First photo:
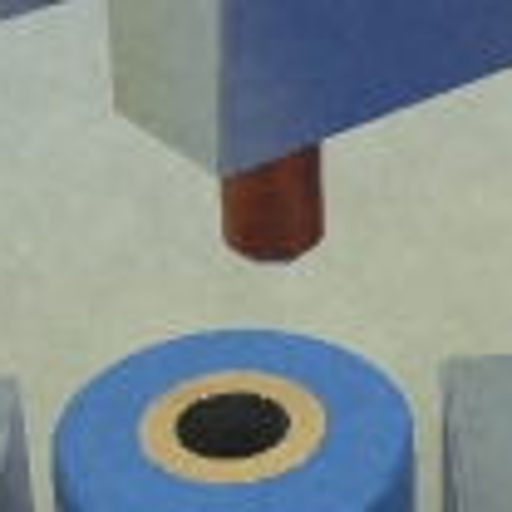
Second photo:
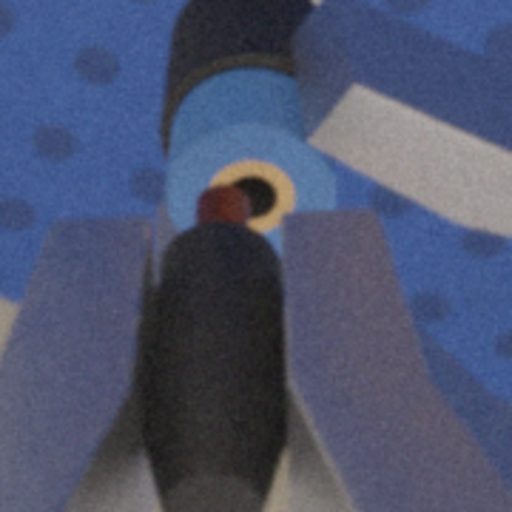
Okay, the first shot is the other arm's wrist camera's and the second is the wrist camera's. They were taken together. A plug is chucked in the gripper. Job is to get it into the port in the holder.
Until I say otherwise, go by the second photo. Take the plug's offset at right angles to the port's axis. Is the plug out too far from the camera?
No
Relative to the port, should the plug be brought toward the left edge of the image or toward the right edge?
It should be brought toward the right edge.
